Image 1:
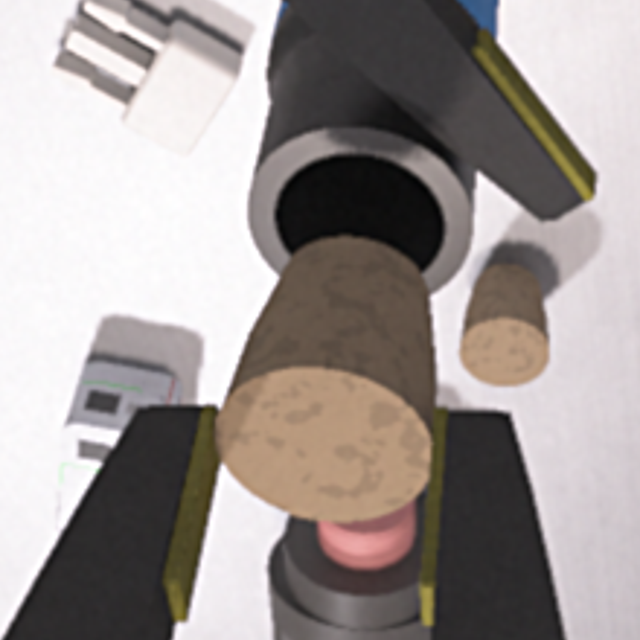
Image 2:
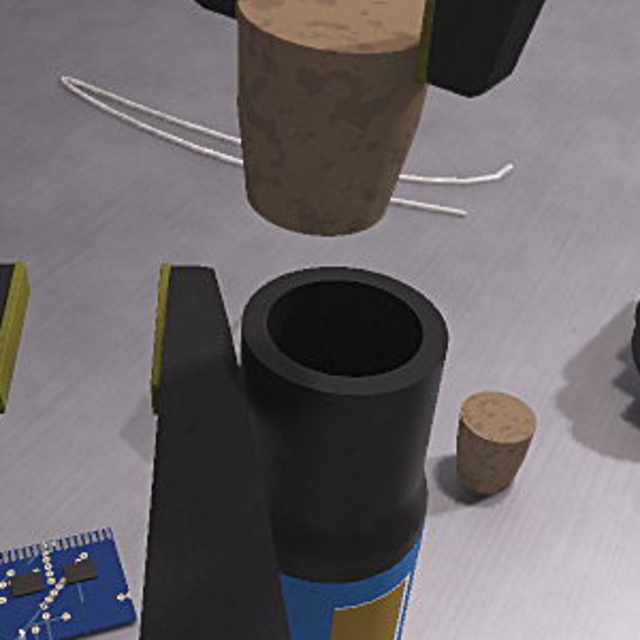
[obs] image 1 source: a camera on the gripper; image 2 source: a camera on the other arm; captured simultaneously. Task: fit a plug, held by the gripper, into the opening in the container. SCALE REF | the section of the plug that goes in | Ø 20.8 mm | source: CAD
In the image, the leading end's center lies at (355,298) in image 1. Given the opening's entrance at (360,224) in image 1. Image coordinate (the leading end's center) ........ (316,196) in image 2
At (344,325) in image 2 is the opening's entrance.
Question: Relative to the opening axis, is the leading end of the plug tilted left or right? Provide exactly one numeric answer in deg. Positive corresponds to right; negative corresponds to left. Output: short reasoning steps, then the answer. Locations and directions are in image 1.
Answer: Leading end at (355,298)
20 mm back along its center line: (329,423)
If it were straight, that would be at (337,423)
The difference has a component of 7.8 px left
At about 9.85 px/mm, that's 7.8 / 9.85 = 0.8 mm
Its tail end leans asin(0.8 / 20) = 2° that way, so its leading end points right
So: 2
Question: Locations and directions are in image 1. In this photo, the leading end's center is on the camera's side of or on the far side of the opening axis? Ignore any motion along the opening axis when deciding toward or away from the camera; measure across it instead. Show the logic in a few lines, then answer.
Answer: Image 1: leading end at (355,298), opening at (360,224)
Image 2: leading end at (316,196), opening at (344,325)
Let g be the gap along the axis, d the offset away from image 1's camera, and s the offset to the right in image 1
s ≈ 0.6 mm
In image 1 it looks 8.3 mm out along the axis: 0.61 g + 0.79 d = 8.3
In image 2 it looks -5.2 mm across the axis (right is positive): 0.63 d - 0.77 s = -5.2
Solving: g = 23.3 mm, d = -7.5 mm
So: Camera's side
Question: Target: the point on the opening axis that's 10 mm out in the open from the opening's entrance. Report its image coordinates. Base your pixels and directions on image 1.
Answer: (353,274)
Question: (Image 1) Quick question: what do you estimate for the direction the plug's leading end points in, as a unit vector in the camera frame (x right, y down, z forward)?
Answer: [0.03, -0.72, 0.70]
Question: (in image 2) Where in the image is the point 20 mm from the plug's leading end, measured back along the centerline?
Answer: (337,40)
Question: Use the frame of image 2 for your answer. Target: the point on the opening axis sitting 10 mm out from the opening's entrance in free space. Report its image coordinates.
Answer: (352,266)
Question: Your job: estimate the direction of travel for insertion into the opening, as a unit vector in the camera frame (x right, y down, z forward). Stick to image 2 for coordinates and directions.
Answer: [-0.05, 0.80, 0.60]
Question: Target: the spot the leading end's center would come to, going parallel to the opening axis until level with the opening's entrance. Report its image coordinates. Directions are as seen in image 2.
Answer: (303,345)
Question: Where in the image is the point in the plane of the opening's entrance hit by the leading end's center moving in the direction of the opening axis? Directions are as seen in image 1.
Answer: (372,177)
